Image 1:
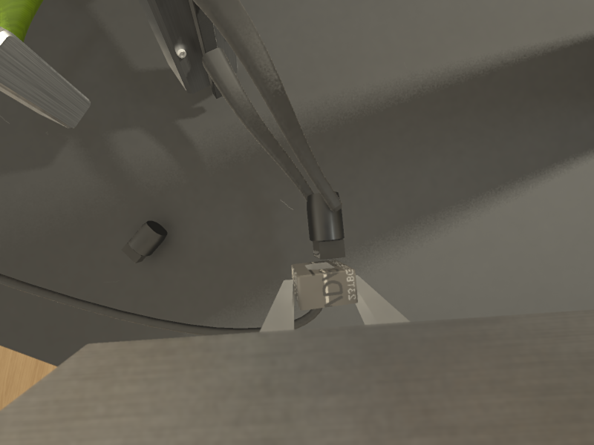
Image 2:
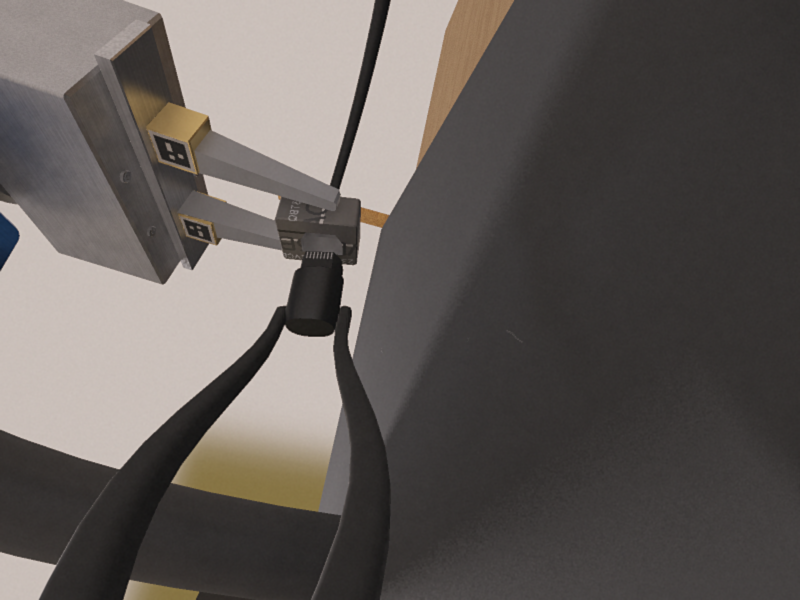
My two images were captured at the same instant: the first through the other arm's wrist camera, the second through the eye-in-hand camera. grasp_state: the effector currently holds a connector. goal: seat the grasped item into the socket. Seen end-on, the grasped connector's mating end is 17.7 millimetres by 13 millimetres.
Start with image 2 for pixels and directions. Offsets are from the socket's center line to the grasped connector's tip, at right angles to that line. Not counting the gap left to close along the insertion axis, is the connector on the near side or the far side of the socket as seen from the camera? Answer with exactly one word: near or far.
far

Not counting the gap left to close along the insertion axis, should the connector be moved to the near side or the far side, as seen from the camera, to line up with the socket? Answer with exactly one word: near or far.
near

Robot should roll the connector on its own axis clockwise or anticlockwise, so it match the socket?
clockwise

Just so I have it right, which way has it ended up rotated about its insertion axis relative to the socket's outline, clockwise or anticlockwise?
Anticlockwise
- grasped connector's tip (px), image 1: (328, 256)
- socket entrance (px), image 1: (318, 266)
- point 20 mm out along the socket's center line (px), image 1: (314, 230)
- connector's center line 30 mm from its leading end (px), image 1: (323, 203)
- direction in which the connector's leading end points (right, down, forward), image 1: [0.09, 1.00, -0.01]
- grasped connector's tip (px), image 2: (322, 260)
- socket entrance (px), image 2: (321, 243)
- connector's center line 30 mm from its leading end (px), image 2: (311, 317)
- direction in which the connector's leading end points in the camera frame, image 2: [0.05, -0.85, 0.53]
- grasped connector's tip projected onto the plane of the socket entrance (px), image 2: (323, 252)
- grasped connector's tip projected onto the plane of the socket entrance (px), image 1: (329, 264)
